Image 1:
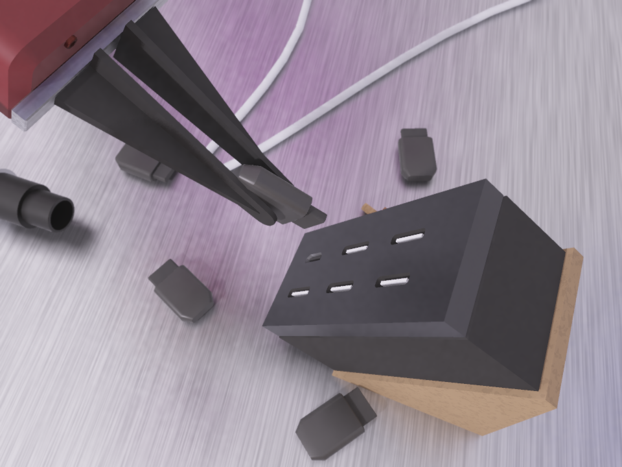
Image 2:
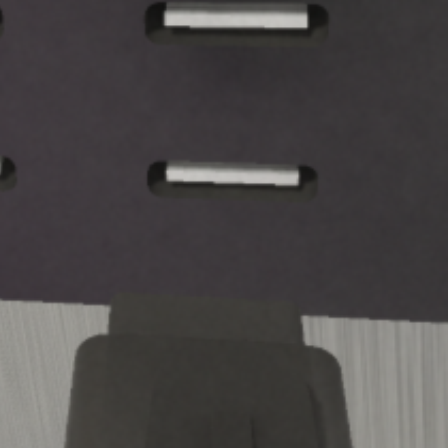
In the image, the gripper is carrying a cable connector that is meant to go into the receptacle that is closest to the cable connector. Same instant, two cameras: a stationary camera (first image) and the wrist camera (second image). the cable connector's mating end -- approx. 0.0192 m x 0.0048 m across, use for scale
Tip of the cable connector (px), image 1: [315, 222]
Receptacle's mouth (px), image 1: [355, 248]
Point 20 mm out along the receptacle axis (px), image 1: [324, 225]
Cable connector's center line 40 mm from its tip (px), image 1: [240, 178]
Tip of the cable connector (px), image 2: [204, 314]
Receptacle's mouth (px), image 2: [231, 181]
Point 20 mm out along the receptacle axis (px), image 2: [227, 292]
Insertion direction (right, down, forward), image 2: [0.17, -0.56, 0.81]
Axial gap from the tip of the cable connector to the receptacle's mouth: 26 mm
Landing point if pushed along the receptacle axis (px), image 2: [212, 164]
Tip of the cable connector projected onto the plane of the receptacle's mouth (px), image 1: [356, 252]
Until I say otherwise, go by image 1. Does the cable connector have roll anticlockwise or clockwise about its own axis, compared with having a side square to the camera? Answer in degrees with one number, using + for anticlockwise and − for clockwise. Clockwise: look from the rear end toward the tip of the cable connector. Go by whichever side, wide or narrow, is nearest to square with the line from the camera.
24
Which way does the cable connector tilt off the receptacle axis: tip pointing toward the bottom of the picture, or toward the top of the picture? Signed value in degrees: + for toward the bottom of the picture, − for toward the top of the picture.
-6
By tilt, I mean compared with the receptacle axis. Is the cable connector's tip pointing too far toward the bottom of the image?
No
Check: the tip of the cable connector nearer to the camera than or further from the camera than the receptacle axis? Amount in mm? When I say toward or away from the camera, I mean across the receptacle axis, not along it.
Nearer, 3 mm
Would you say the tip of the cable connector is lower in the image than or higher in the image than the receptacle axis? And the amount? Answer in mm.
Lower, 1 mm
